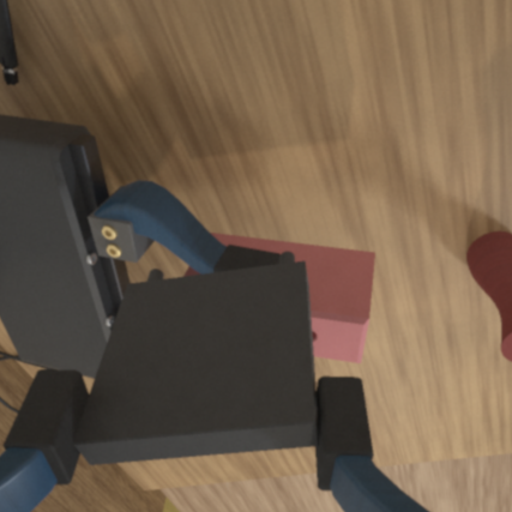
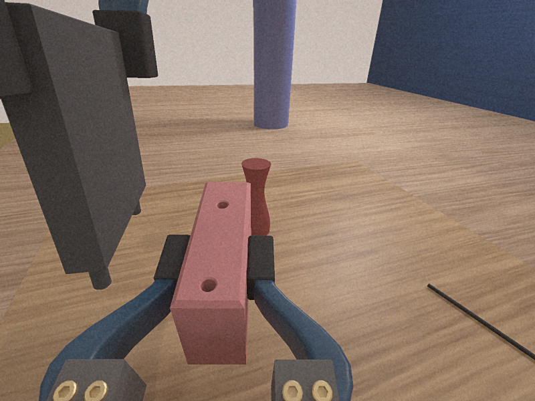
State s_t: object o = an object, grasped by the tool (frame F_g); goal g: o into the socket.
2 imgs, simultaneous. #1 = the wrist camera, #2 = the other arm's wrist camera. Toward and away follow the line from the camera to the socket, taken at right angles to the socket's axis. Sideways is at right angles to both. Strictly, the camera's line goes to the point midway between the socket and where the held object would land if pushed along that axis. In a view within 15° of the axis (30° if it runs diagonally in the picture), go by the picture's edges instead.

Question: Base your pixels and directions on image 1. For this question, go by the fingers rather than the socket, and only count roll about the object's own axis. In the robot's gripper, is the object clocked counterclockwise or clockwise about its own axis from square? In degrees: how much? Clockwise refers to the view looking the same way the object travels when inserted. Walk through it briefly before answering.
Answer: Across its leading end, its midline runs from [150, 274] to [294, 255]
Square in the fingers, that would run from [146, 262] to [295, 266]
So it's rolled about 11° counterclockwise
Answer: counterclockwise, 11 deg
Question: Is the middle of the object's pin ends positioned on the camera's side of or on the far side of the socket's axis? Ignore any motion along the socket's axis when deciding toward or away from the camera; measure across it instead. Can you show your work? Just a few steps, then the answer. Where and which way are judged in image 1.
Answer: Image 1: leading end at [221, 264], socket at [252, 327]
Image 2: leading end at [122, 242], socket at [216, 238]
Let g be the gap along the axis, d the offset away from image 1's camera, and s the offset to the right in image 1
s ≈ -18.5 mm
In image 1 it looks -16.6 mm out along the axis: 0.72 g + 0.69 d + 0.05 s = -16.6
In image 2 it looks 3.1 mm out along the axis: 0.71 g - 0.35 d + 0.61 s = 3.1
Solving: g = 6.0 mm, d = -29.0 mm
Answer: camera's side
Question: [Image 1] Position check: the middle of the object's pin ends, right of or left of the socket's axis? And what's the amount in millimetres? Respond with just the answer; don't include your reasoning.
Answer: left, 18.5 mm
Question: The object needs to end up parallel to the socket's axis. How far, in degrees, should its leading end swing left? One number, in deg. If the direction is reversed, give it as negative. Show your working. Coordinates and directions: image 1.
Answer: Leading end at [221, 264]
50 mm back along its center line: [204, 380]
If it were straight, that would be at [169, 377]
The difference has a component of 34.5 px right
At about 3.83 px/mm, that's 34.5 / 3.83 = 9.0 mm
Its tail end leans asin(9.0 / 50) = 10° that way, so its leading end points left
Answer: -10
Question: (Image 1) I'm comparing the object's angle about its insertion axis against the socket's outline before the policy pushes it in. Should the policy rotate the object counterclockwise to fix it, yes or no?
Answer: No.
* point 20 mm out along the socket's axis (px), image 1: [239, 365]
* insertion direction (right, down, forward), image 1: [0.20, -0.67, 0.72]
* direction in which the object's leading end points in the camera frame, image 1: [0.01, -0.68, 0.73]
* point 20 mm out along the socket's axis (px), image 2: [212, 199]
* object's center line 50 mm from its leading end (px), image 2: [88, 100]
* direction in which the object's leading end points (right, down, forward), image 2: [-0.02, 0.90, 0.44]
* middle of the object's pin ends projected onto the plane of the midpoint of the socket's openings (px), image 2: [126, 253]
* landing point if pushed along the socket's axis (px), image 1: [225, 254]
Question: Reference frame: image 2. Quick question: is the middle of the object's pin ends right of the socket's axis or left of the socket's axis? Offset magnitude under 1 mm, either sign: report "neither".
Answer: left
